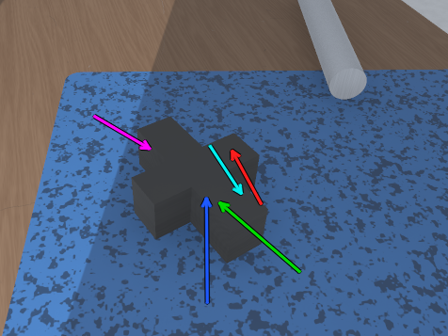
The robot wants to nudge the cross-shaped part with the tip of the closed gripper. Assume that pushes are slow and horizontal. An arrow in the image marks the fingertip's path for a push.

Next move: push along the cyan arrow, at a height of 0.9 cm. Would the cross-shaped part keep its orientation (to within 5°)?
No
